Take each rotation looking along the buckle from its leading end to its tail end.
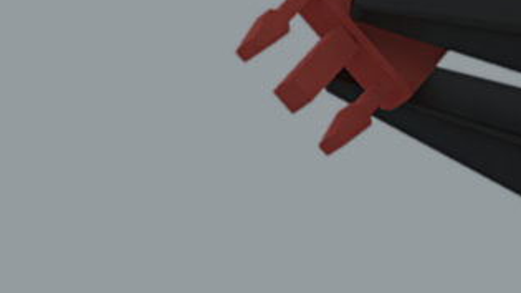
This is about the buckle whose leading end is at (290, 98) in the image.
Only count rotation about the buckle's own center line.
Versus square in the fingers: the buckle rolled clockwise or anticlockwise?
Clockwise

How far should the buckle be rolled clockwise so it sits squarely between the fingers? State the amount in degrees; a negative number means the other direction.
-23
